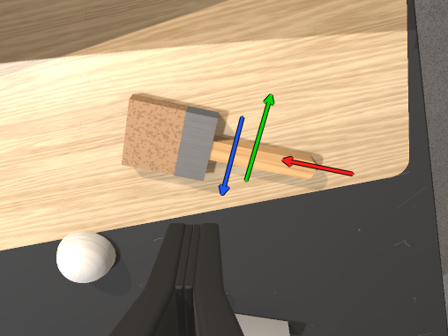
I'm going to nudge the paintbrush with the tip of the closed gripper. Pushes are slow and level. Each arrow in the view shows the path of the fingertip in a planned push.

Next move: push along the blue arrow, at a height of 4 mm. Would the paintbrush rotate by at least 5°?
Yes
